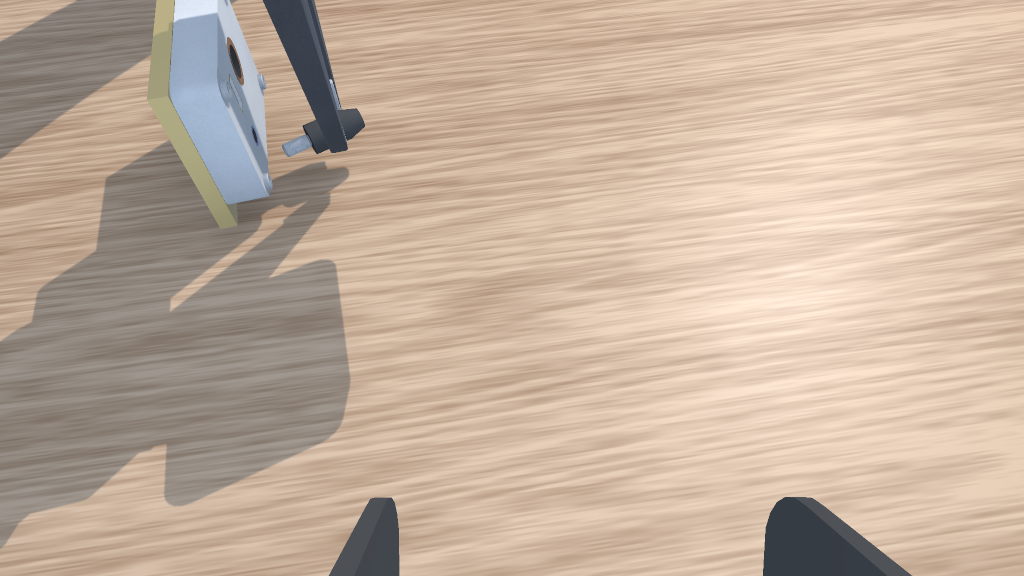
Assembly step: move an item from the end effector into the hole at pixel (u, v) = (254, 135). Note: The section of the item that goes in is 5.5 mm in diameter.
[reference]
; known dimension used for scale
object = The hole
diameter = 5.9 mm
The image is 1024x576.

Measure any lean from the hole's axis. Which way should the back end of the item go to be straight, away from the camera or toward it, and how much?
Toward the camera, 11.9 degrees.
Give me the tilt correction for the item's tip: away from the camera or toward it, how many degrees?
Away from the camera, 11.9°
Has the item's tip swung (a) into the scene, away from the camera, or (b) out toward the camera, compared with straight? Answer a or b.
b
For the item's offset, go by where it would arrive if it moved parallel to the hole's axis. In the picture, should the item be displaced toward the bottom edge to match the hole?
No
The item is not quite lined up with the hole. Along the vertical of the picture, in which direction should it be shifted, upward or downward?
Upward
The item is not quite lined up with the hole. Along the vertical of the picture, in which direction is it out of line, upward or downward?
Downward
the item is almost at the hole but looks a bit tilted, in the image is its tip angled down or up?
its tip is angled down.
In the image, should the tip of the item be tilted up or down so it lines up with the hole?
up
